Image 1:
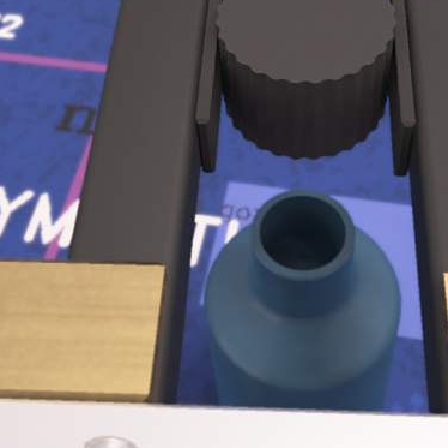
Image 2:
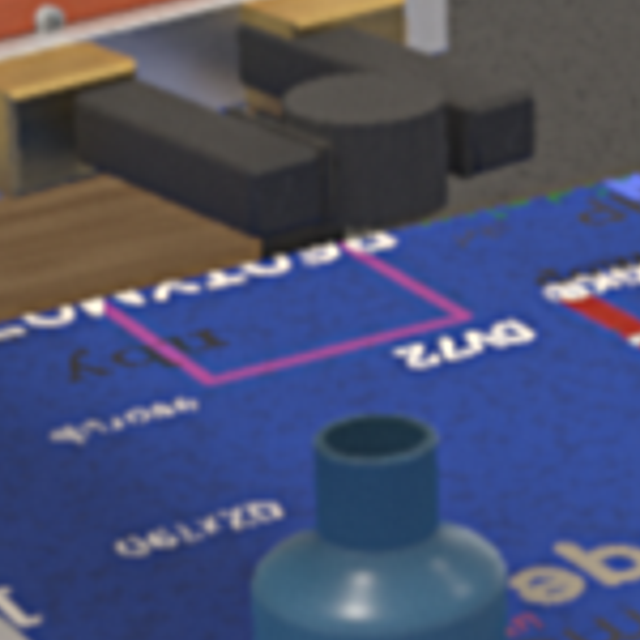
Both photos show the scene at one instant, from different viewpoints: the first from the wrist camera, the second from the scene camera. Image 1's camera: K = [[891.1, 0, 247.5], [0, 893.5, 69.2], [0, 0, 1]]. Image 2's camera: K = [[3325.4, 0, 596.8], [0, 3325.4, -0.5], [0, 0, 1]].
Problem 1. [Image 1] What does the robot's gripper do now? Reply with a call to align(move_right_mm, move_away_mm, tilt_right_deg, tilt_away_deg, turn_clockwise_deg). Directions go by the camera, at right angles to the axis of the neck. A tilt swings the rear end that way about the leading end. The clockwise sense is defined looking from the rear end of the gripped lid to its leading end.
align(-0.2, -0.3, 0, 0, 0)
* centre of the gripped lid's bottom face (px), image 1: (304, 93)
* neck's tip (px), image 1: (302, 231)
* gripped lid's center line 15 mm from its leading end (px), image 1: (305, 21)
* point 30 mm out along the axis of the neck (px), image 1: (303, 127)
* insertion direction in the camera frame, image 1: [0.04, 0.67, 0.75]
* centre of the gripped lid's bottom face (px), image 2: (367, 201)
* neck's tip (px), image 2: (375, 436)
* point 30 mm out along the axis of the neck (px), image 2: (368, 250)
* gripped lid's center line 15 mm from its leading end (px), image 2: (364, 105)
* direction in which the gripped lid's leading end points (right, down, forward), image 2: [0.01, 0.96, 0.28]
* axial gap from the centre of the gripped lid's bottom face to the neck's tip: 38 mm
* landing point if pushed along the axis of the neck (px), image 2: (375, 437)
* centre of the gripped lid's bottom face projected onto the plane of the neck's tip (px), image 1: (303, 230)
